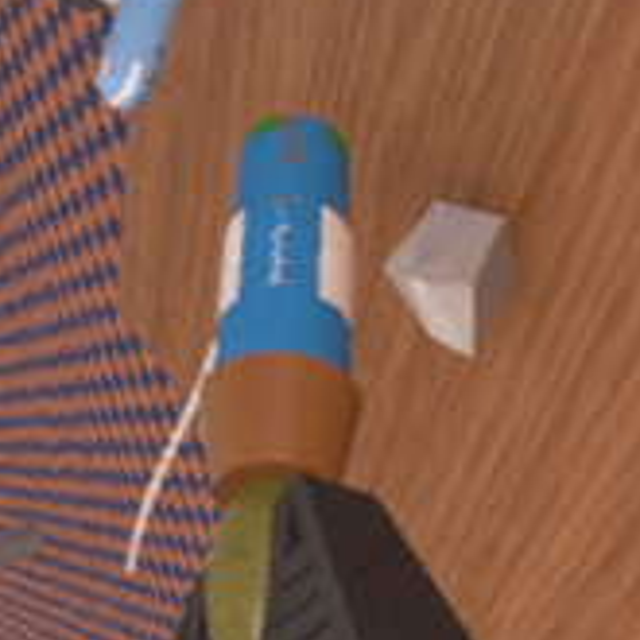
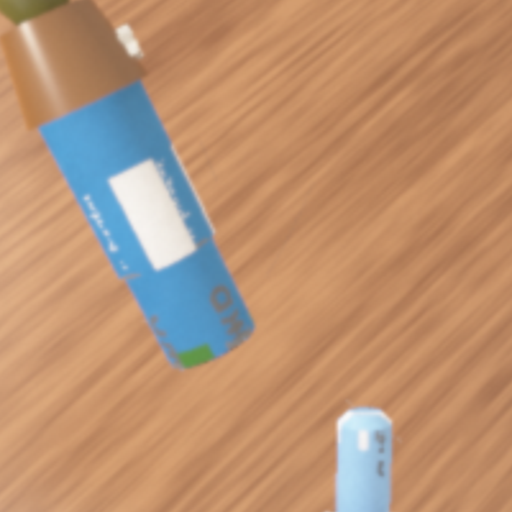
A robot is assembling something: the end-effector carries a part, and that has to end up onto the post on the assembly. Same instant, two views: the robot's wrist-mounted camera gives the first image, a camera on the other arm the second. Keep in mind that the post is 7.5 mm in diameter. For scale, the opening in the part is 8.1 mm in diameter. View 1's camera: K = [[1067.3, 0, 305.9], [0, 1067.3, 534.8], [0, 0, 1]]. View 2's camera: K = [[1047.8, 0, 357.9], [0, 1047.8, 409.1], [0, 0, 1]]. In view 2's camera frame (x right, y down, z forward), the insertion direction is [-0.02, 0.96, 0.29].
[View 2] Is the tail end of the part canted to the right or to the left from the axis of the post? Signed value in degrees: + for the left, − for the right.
25
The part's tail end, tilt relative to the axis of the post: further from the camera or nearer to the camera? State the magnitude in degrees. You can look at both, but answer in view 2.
nearer, 5 degrees
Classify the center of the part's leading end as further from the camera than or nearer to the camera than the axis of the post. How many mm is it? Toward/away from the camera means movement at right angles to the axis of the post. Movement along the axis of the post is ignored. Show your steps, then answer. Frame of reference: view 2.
View 2: leading end at x=214, y=346, post at x=365, y=411
View 1: leading end at x=294, y=156, post at x=121, y=101
Let g be the gap along the axis, d the offset away from view 2's camera, and s the offset to the right in view 2
s ≈ -21.5 mm
In view 2 it looks 9.1 mm out along the axis: 0.96 g + 0.29 d + 0.02 s = 9.1
In view 1 it looks 22.0 mm across the axis (right is positive): 0.94 d - 0.35 s = 22.0
Solving: g = 5.3 mm, d = 15.4 mm
So: further, 15.4 mm
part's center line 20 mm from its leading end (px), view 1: x=287, y=277
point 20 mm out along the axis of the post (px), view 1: x=82, y=241
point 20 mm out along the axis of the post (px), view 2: x=368, y=266
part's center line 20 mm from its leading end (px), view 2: x=151, y=223
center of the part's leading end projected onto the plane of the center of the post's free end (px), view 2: x=214, y=381
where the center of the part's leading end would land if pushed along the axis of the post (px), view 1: x=304, y=116
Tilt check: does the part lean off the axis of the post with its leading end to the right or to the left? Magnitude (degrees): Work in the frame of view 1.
left, 6 degrees
